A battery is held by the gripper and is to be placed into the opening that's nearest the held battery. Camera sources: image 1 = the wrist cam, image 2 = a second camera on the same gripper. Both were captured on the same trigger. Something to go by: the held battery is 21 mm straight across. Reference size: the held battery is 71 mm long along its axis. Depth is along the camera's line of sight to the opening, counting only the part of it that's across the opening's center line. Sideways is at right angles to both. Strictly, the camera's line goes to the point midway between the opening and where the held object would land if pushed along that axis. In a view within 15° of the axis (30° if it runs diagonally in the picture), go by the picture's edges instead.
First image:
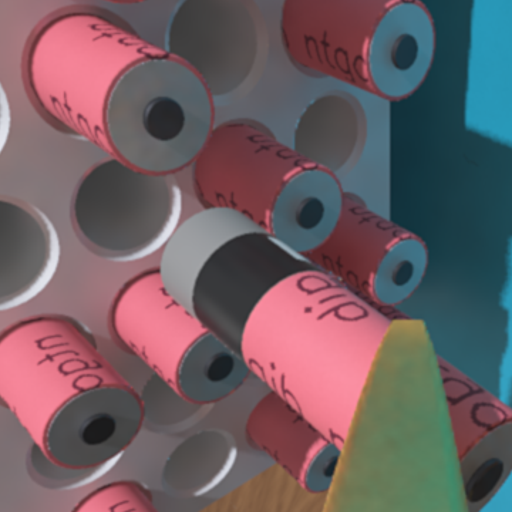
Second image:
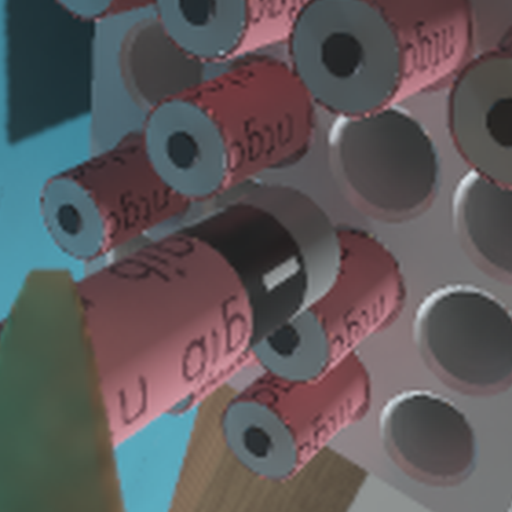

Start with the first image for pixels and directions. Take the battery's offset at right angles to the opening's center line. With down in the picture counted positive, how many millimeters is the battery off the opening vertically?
-2.1 mm
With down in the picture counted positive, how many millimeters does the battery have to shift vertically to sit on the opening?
2.1 mm
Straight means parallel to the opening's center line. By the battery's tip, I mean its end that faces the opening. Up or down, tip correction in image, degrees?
Down 2°
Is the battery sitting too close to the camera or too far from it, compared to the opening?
Too close
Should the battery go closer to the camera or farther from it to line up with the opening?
Farther
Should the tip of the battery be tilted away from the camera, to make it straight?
Yes
